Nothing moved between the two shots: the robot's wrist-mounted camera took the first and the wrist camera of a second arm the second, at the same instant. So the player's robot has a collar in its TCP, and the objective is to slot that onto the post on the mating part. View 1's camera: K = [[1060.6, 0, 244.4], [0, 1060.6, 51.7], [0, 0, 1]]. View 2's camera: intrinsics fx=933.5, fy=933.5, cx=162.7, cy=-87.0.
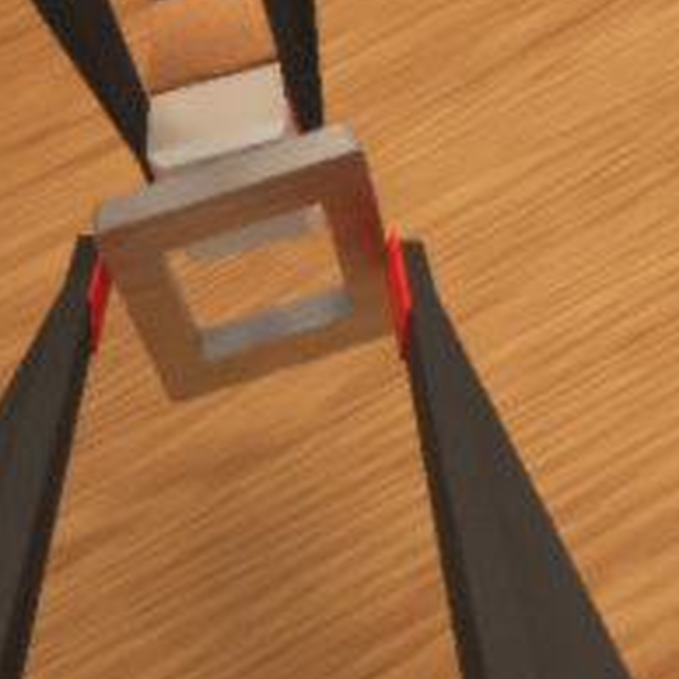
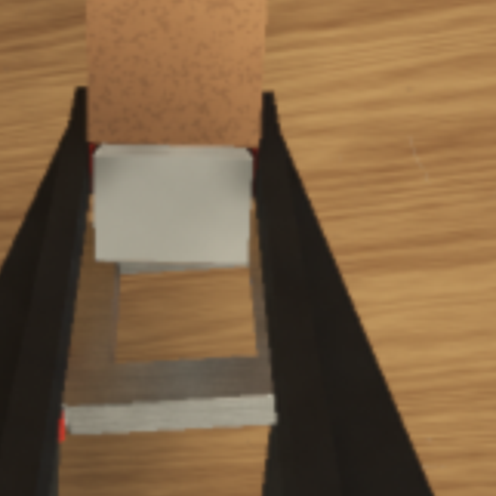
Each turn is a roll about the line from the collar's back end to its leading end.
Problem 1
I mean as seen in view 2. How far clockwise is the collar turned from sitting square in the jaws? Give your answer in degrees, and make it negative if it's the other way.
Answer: 15.1

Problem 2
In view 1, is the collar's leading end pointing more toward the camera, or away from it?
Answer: away
